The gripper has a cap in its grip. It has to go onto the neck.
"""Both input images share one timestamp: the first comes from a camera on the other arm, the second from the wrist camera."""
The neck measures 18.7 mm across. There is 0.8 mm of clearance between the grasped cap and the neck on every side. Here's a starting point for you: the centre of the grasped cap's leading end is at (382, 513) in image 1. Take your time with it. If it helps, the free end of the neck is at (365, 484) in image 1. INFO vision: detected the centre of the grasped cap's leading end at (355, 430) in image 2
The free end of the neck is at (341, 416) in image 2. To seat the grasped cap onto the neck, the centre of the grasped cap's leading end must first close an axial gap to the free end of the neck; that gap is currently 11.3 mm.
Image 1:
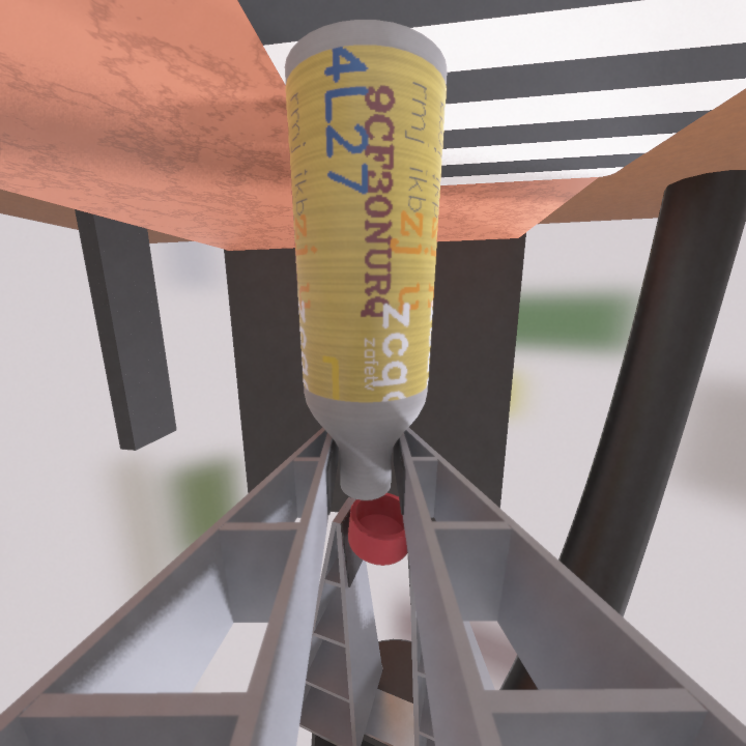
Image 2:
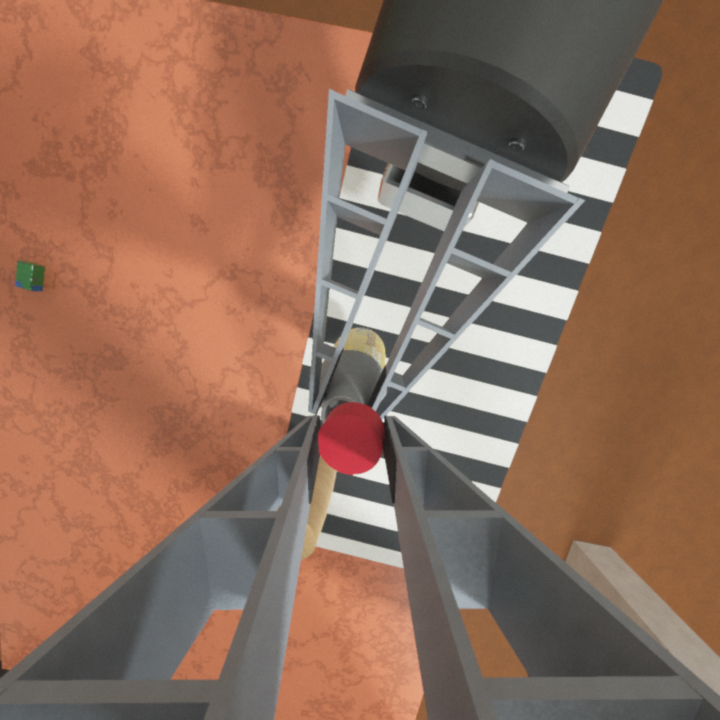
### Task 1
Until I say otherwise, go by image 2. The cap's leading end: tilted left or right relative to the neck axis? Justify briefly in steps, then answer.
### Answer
Leading end at (355, 430)
10 mm back along its center line: (350, 442)
If it were straight, that would be at (352, 443)
The difference has a component of 2.7 px left
At about 2.71 px/mm, that's 2.7 / 2.71 = 1.0 mm
Its tail end leans asin(1.0 / 10) = 6° that way, so its leading end points right
So: right
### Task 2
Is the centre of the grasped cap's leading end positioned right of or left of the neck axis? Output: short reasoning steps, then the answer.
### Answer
Leading end at (355, 430), neck at (341, 416)
Gap along the axis ≈ 11.3 mm
Pushed straight on, it lands at (357, 417)
Its miss has a component of 15.3 px right
Scale that way ≈ 2.29 px/mm
Offset = 15.3 / 2.29 = 6.7 mm
So: right
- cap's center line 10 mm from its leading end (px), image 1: (379, 533)
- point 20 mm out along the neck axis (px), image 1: (365, 527)
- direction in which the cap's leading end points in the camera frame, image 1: [0.10, -0.94, -0.33]
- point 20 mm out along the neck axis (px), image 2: (335, 439)
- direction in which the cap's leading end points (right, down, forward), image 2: [0.18, -0.26, 0.95]
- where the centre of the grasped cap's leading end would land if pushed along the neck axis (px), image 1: (383, 487)
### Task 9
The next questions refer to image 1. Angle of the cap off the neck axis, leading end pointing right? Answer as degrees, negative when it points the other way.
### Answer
6
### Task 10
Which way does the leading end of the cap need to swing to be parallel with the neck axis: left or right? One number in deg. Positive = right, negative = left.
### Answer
-6
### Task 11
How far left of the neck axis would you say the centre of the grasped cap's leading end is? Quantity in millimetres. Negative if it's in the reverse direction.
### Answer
-6.5
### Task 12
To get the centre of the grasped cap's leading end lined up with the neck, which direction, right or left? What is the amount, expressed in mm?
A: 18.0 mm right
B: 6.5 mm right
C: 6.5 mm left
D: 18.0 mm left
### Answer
C
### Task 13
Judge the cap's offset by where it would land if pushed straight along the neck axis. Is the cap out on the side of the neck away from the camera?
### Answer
No
